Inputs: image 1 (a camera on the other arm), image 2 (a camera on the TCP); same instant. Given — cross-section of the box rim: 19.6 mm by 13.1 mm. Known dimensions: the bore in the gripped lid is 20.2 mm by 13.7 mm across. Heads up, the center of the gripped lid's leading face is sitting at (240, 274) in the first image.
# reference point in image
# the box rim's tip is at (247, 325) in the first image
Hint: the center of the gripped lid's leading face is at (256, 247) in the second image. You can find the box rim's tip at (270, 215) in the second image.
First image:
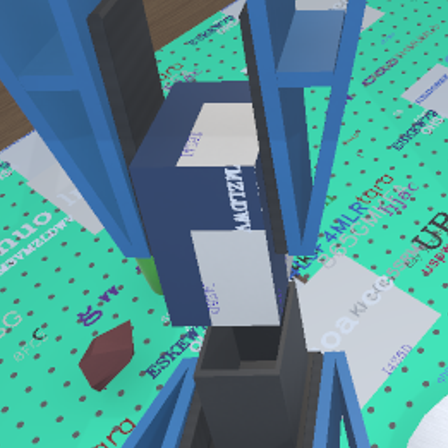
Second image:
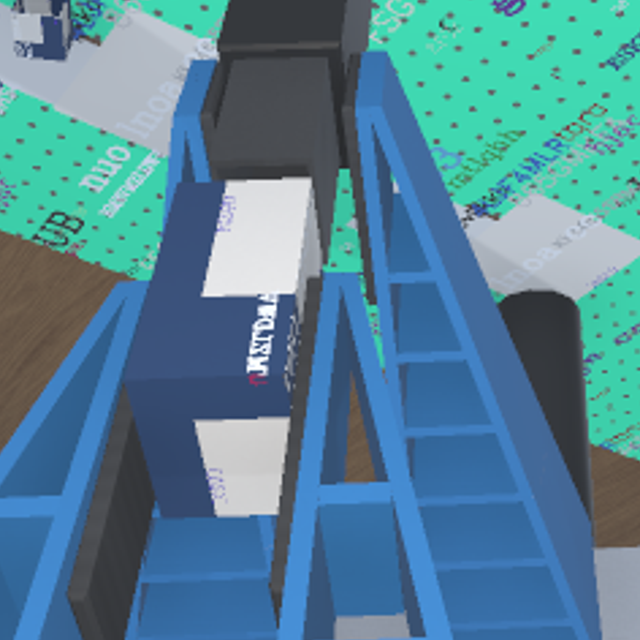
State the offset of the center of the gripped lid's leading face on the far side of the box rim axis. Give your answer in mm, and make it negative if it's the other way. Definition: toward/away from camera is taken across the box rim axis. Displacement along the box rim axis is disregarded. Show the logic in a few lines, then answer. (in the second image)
The second image: leading end at (256, 247), box rim at (270, 215)
The first image: leading end at (240, 274), box rim at (247, 325)
Let g be the gap along the axis, d the offset away from the second image's camera, and s the offset to the right in the second image
s ≈ -1.0 mm
In the second image it looks 4.1 mm out along the axis: 0.72 g + 0.69 d = 4.1
In the first image it looks 8.0 mm out along the axis: 0.69 g - 0.6 d - 0.41 s = 8.0
Solving: g = 8.5 mm, d = -2.9 mm
=> -2.9

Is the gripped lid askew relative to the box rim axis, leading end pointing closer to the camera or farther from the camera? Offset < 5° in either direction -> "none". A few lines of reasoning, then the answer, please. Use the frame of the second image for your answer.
If it were straight, the gripped lid would be seen about 48° from end-on
It's seen about 45° from end-on
Its back end leans 48 - 45 = 3° closer to the camera, so its leading end points farther from the camera
=> none
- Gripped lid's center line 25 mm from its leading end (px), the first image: (215, 142)
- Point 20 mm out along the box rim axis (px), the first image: (225, 233)
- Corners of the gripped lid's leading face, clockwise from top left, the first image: (206, 230), (299, 229), (280, 326), (172, 328)
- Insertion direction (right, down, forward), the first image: [0.03, 0.81, 0.59]
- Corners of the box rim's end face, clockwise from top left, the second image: (208, 160), (312, 157), (327, 265), (230, 268)
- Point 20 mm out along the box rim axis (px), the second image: (248, 340)
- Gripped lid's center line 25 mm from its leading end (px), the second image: (225, 419)
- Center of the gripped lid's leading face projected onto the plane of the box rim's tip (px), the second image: (265, 198)
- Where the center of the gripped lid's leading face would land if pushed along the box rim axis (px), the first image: (248, 311)
